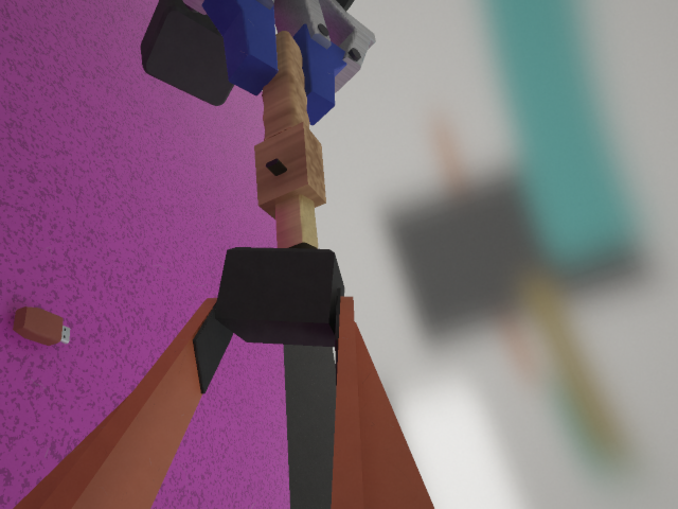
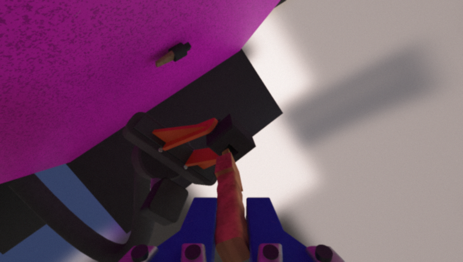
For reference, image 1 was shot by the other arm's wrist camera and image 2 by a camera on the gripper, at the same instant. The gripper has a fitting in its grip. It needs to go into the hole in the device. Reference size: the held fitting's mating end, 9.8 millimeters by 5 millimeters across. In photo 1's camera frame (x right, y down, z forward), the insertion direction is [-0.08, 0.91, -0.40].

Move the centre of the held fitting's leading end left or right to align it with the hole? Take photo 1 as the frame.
Right
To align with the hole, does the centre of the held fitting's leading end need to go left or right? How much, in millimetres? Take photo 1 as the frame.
0.6 mm right
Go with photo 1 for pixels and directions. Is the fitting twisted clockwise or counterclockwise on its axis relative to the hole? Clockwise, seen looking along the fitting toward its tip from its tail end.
Clockwise
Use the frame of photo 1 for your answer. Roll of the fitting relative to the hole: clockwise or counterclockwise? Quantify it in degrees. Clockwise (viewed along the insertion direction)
21° clockwise
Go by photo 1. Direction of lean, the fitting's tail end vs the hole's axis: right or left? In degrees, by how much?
10° left
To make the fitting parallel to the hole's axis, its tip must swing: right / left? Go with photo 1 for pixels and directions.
Left
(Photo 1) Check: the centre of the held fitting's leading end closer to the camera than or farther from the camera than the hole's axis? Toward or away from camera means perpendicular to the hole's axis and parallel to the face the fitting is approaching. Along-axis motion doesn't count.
Closer
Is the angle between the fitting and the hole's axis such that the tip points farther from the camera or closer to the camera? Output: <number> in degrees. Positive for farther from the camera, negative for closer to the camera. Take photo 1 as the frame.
-8
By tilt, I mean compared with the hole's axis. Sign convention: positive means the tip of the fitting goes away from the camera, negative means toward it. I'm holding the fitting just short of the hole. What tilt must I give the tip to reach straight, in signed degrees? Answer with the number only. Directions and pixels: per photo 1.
8
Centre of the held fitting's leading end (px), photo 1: [296, 251]
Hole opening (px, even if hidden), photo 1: [297, 262]
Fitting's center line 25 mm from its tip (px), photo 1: [290, 169]
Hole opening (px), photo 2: [231, 150]
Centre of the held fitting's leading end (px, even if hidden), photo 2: [227, 155]
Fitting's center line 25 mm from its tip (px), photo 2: [228, 173]
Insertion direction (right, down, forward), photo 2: [-0.11, -0.49, 0.87]
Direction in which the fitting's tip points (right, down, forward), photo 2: [-0.04, -0.30, 0.95]
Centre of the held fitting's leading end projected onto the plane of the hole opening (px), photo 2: [227, 154]
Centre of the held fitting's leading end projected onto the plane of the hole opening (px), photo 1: [295, 255]
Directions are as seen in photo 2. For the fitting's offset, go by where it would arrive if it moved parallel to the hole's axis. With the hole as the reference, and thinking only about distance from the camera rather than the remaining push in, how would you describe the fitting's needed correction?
Closer to the camera
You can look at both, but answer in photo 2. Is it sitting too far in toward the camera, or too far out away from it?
Too far out away from it
